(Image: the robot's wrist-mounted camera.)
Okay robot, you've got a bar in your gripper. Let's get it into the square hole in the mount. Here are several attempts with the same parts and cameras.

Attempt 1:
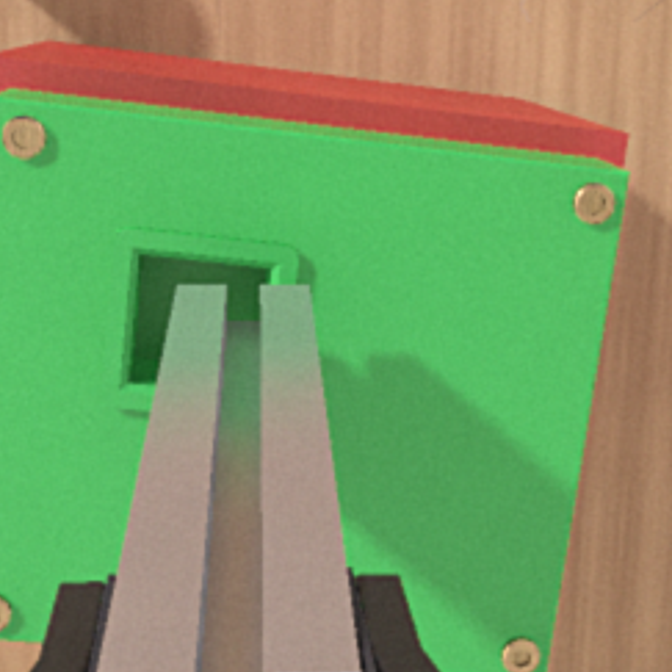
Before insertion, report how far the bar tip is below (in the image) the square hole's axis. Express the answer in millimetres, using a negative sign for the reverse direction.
1.1
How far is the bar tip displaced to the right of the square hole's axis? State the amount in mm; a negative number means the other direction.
7.0
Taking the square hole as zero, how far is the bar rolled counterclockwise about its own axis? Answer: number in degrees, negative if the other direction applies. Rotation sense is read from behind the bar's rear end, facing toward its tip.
7
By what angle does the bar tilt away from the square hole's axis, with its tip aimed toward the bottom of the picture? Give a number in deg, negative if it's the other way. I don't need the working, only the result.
-4
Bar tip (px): [244, 348]

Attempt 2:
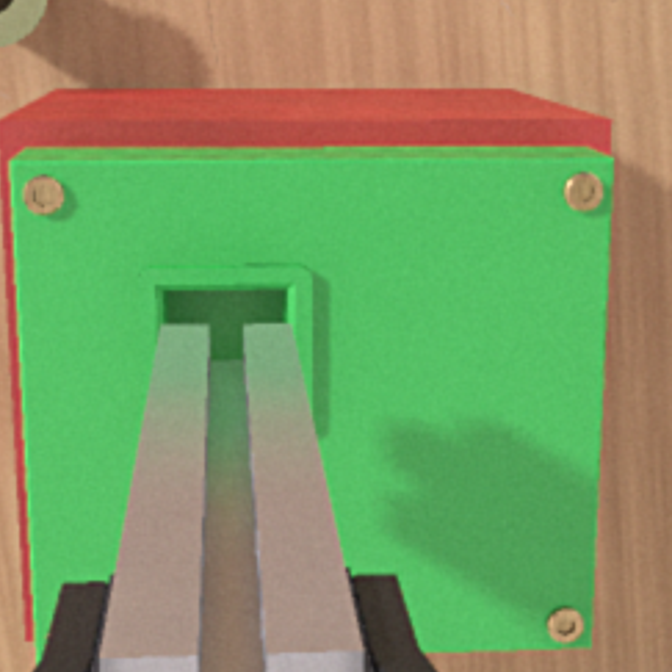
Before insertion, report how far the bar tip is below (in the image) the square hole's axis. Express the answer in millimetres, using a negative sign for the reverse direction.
0.0
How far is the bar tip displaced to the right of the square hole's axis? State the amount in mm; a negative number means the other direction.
0.0
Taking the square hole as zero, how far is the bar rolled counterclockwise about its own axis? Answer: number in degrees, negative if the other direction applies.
0
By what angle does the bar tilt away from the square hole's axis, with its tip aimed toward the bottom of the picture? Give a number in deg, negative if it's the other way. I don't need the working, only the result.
0
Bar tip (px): [227, 387]

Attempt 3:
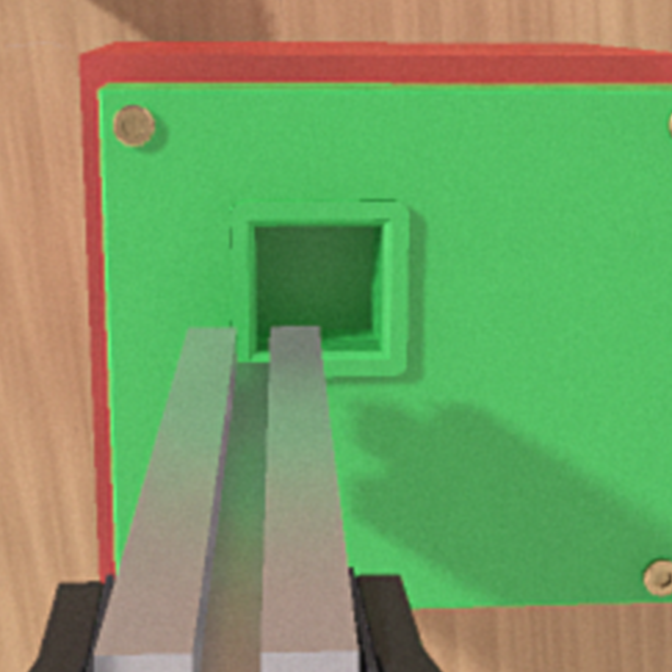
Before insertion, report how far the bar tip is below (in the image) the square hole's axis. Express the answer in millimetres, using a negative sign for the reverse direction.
12.2
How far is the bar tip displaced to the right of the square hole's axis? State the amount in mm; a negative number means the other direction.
-11.4
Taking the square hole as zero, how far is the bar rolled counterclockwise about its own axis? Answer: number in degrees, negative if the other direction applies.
0
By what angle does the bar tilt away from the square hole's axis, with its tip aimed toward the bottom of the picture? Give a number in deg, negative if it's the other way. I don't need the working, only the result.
0
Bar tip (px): [254, 390]

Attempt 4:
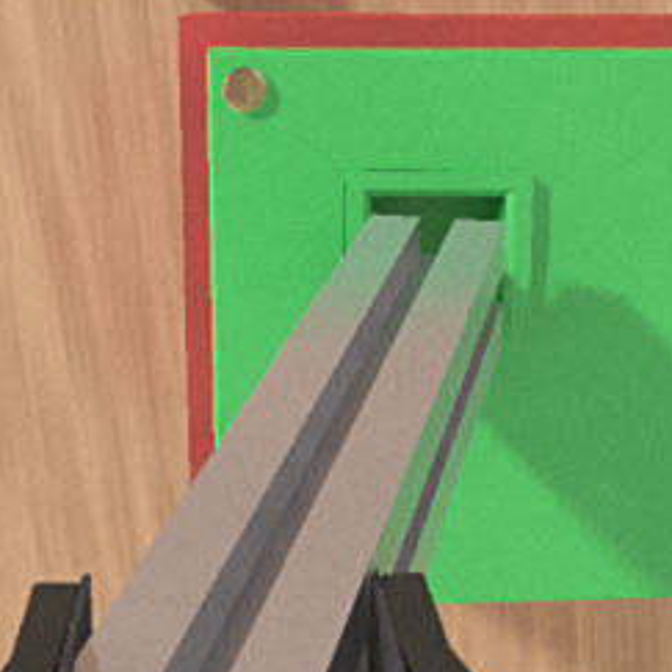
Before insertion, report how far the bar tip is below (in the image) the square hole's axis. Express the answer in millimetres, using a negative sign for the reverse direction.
1.0
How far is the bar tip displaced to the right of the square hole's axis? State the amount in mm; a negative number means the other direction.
-1.5
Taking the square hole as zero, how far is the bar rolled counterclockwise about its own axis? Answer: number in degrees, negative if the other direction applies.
0
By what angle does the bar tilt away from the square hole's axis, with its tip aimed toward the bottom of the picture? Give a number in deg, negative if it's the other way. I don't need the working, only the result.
-10
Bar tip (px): [436, 282]

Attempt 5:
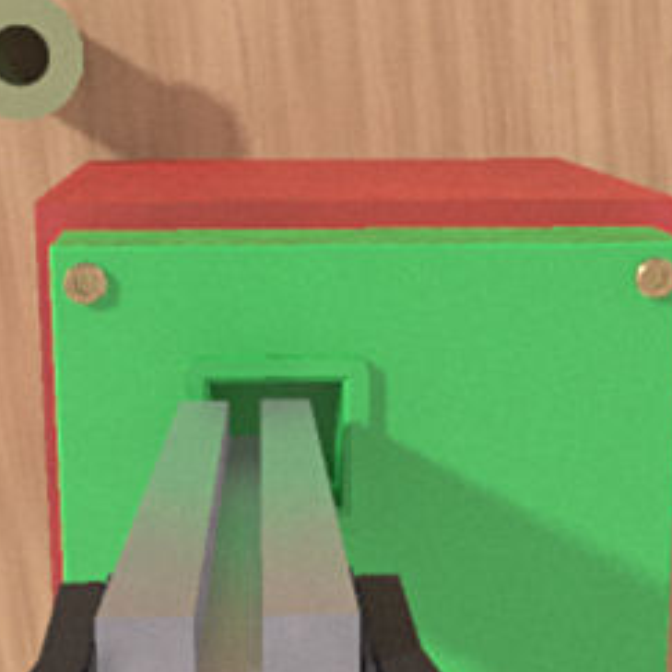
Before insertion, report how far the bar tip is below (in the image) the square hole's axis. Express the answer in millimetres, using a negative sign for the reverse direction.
0.7
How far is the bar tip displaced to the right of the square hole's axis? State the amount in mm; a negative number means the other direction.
-5.2
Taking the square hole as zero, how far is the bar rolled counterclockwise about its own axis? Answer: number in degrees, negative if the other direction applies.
0
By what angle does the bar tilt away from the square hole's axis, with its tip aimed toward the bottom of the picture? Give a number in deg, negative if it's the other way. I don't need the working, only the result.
5
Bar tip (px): [245, 463]

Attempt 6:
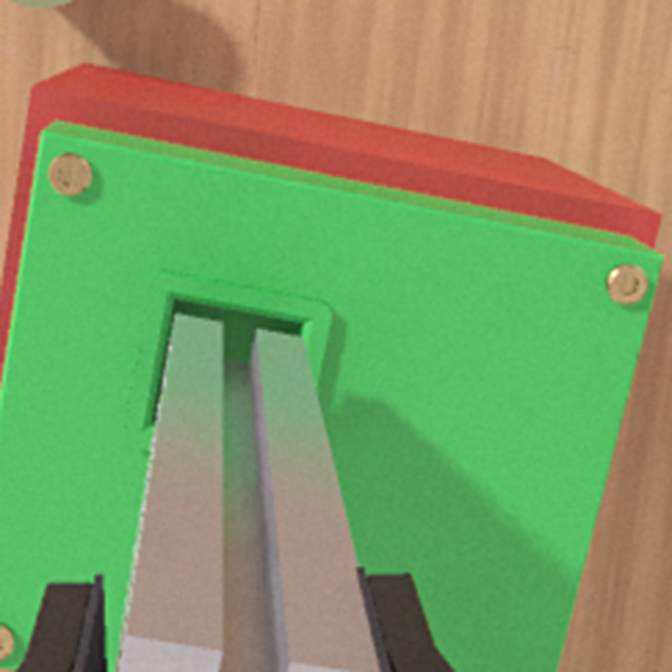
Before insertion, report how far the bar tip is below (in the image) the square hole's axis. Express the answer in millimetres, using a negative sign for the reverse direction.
-0.4
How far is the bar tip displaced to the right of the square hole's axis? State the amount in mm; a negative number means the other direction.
0.0
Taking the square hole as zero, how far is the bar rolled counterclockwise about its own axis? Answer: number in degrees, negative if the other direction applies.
0
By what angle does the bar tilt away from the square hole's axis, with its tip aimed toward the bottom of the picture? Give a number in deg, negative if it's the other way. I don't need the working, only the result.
0
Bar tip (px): [227, 387]

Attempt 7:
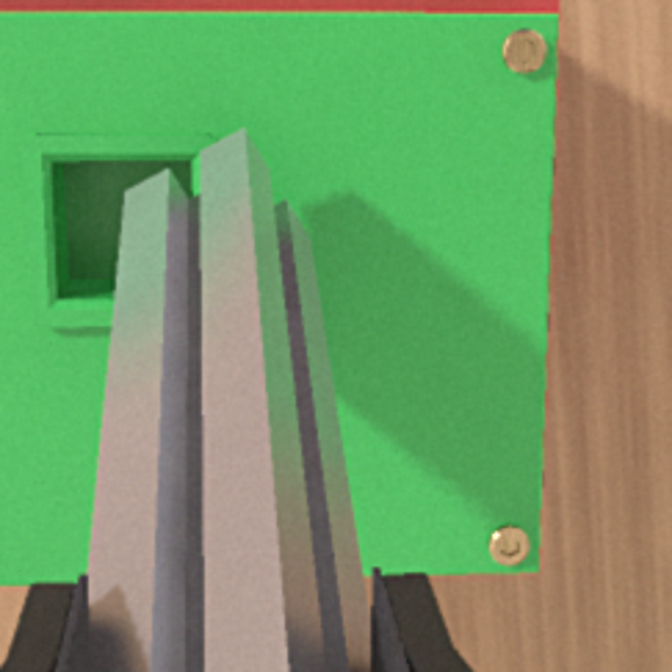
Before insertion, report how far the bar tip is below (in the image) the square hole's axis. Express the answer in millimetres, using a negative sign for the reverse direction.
-3.2
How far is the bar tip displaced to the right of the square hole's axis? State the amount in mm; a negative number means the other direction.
14.5
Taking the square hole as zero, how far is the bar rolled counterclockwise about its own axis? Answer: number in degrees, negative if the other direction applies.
29
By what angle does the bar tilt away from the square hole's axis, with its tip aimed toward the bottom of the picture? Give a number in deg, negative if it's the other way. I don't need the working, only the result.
-16
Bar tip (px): [219, 215]
